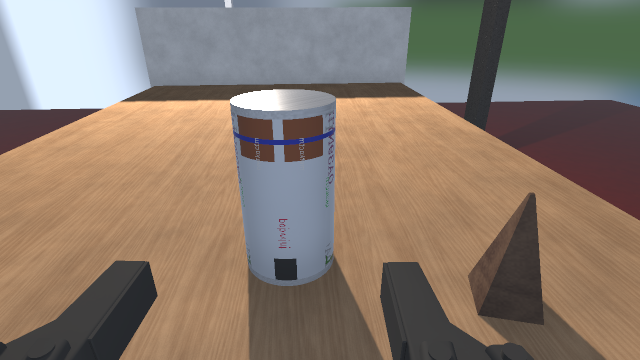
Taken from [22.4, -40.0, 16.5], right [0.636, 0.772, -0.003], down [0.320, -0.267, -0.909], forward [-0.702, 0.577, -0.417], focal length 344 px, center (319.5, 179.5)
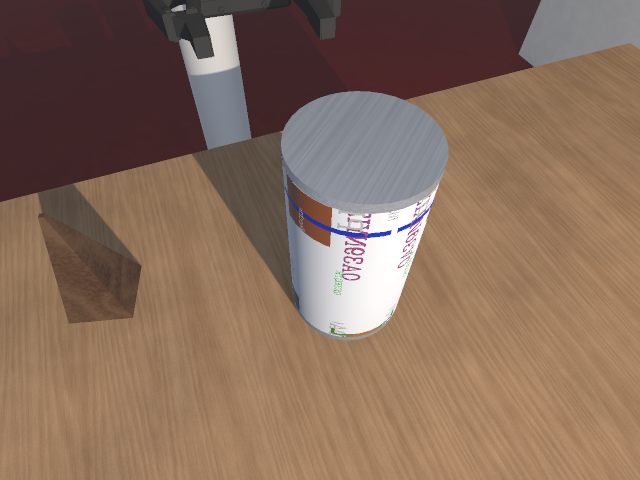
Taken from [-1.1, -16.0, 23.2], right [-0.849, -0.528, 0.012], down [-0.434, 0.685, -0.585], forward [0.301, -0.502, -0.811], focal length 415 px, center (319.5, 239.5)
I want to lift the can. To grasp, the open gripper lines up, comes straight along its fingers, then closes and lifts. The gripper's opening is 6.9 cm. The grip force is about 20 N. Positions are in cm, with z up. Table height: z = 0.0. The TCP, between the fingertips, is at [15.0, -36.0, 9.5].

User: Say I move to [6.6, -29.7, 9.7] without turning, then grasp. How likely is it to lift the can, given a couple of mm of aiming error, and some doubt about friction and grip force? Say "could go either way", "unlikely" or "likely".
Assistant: unlikely

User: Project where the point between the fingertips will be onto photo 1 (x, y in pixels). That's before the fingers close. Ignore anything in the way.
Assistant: [285, 152]

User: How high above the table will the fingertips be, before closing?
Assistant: 9.7 cm
